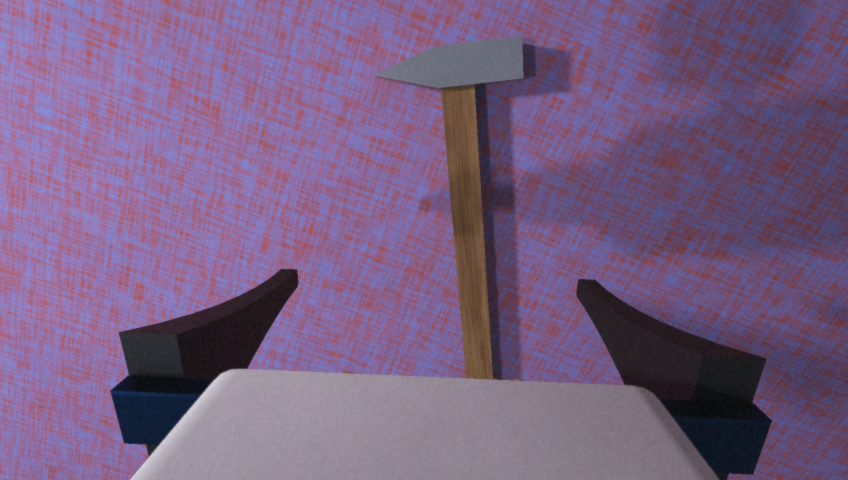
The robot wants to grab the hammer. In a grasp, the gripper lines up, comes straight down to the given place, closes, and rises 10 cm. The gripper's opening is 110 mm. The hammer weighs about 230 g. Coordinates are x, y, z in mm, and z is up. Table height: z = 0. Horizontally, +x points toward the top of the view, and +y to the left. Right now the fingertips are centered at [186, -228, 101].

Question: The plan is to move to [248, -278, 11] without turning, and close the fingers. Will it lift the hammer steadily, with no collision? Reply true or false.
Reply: true

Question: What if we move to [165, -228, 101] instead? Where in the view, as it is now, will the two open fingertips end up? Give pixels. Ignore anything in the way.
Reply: [302, 322] and [571, 333]

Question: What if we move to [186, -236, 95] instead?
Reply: [321, 271] and [592, 280]

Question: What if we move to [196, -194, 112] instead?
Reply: [191, 261] and [492, 272]

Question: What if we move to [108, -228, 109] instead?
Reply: [308, 448] and [562, 460]
